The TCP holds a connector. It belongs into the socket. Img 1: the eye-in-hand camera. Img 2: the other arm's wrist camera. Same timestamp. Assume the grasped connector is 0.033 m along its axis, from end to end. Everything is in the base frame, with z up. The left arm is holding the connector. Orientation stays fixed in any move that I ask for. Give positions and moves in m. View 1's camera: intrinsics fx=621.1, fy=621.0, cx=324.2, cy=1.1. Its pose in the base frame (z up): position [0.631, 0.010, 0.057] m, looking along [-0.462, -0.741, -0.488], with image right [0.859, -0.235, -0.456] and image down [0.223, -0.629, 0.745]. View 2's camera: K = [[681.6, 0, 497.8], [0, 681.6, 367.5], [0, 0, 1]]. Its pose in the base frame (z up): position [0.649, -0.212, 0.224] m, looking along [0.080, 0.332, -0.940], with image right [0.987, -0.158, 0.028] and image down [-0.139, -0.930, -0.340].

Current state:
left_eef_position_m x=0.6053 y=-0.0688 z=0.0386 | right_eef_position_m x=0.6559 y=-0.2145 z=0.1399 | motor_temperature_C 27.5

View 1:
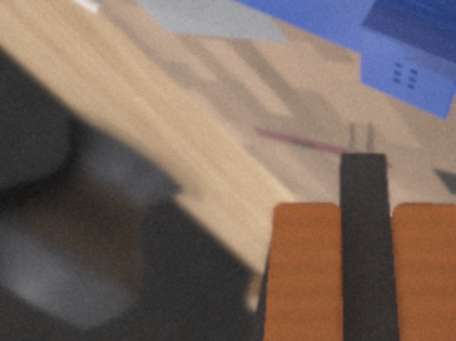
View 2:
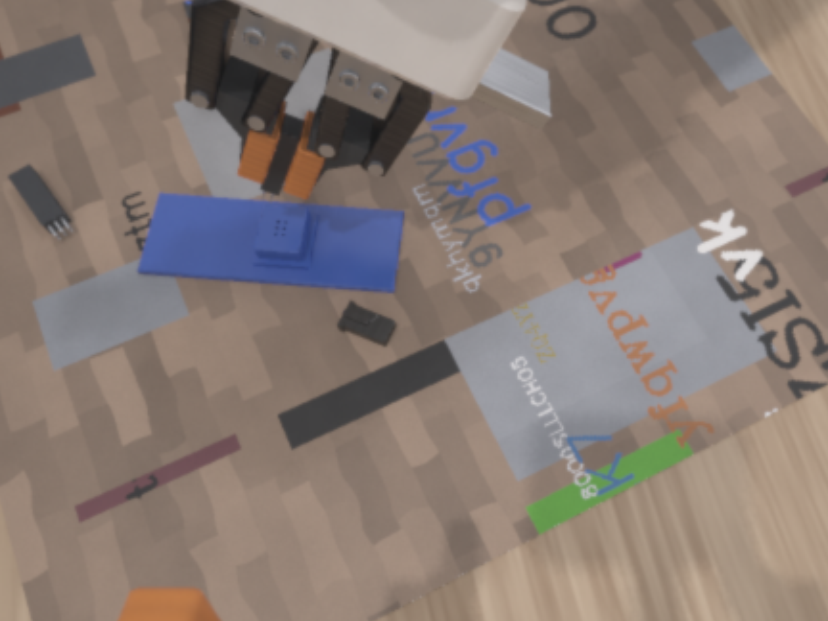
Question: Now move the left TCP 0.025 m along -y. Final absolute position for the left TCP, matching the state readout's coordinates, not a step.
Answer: x=0.6053 y=-0.0938 z=0.0386
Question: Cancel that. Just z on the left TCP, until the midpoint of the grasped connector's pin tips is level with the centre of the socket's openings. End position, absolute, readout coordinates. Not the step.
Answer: x=0.6053 y=-0.0688 z=0.0250
